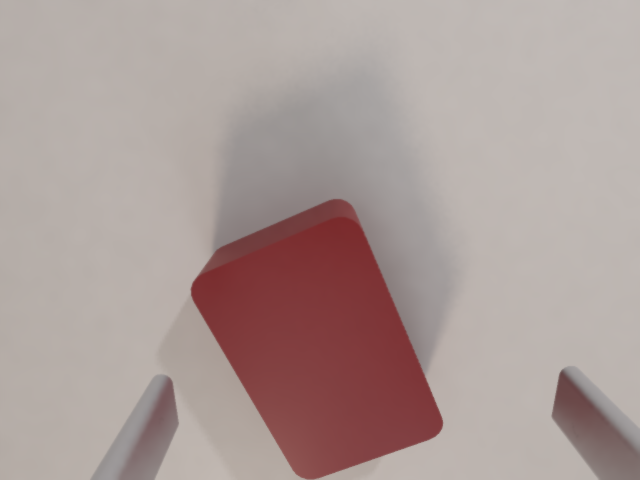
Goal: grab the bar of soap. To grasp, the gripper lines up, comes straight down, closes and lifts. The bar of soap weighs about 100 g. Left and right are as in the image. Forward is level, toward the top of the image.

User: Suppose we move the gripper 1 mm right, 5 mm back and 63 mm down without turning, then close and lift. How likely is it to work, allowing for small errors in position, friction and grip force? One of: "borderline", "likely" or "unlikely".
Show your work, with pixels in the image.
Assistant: Open fingertips: (234, 301) and (465, 297)
Their height above the table: -1 mm
Way in: a finger hits the bar of soap at (210, 318).
Answer: unlikely

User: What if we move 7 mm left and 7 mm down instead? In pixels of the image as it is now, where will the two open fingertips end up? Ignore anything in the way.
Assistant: (155, 384) and (510, 376)

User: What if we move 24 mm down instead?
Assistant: (203, 345) and (508, 339)

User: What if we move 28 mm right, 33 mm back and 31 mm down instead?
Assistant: (300, 419) and (566, 414)
